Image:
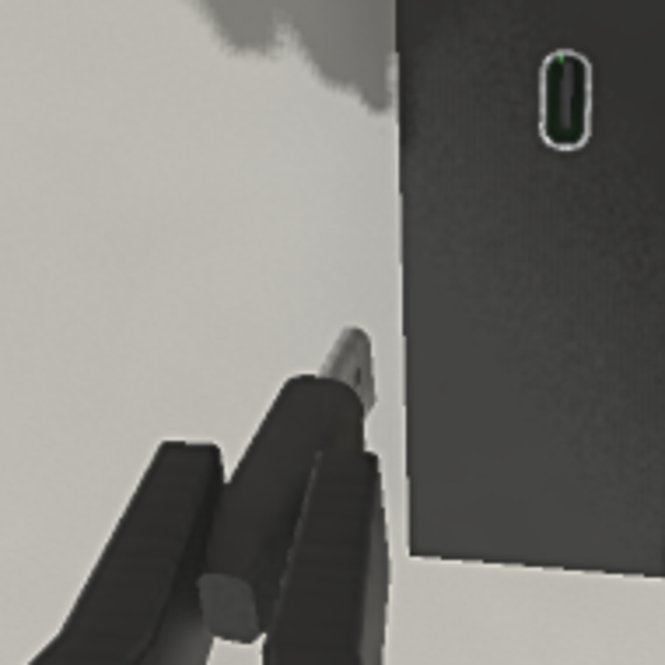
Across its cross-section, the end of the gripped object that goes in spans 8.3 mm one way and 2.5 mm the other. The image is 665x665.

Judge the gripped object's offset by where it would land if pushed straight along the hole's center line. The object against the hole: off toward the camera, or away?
away

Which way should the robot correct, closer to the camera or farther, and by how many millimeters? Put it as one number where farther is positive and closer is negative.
-17 mm

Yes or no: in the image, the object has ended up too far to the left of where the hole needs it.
Yes

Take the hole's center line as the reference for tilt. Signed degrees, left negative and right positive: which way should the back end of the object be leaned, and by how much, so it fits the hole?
+9.6°
